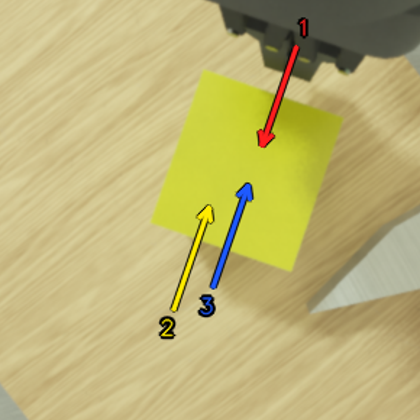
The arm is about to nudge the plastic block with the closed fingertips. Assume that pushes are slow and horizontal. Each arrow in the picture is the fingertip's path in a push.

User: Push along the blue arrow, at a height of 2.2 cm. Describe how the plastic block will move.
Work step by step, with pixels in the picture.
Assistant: The push goes from (213, 286) to (248, 185).
In the picture, it goes mostly up.
The center of mass is at (249, 174).
The push's line passes through the center of mass.
Pushing up, through the center of mass, slides it with almost no turn.
Answer: It slides along with almost no turn.
